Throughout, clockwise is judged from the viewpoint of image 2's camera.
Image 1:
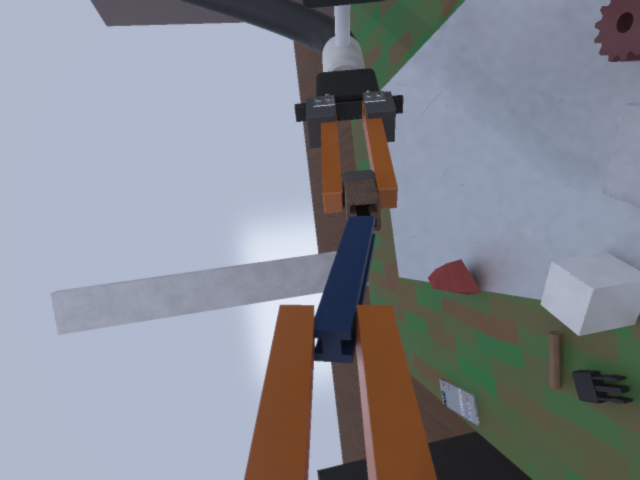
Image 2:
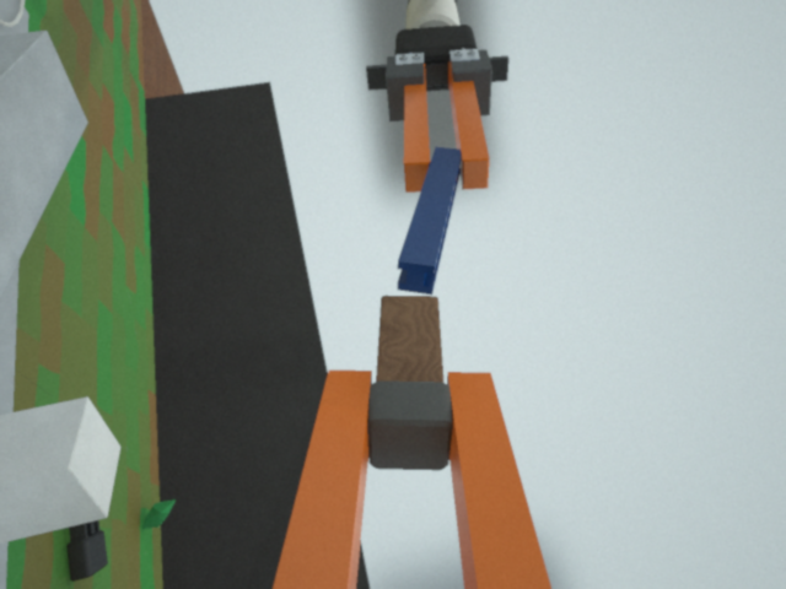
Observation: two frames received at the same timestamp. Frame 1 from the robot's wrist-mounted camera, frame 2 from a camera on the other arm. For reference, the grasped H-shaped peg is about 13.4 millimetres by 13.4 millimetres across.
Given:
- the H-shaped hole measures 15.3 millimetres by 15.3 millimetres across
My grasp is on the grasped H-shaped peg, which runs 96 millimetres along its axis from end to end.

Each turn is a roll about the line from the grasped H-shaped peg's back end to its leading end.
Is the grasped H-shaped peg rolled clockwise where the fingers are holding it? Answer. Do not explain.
Yes
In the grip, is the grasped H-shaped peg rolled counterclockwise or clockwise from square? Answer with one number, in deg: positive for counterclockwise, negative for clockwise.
-5
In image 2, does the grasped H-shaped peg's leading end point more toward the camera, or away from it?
Toward
